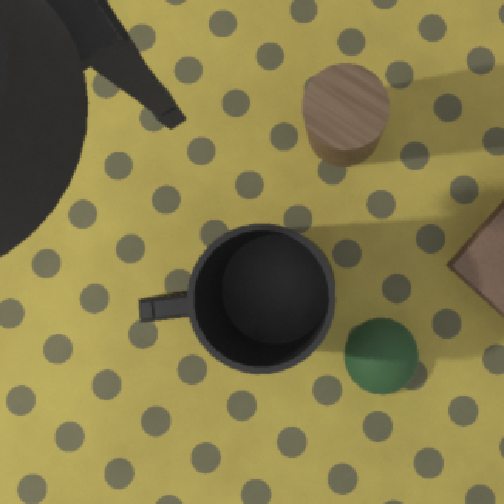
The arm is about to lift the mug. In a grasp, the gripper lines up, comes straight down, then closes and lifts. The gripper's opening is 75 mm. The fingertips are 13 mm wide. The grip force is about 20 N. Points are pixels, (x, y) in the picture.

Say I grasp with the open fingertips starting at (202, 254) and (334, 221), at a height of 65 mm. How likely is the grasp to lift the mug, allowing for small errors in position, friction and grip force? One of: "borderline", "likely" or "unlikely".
unlikely
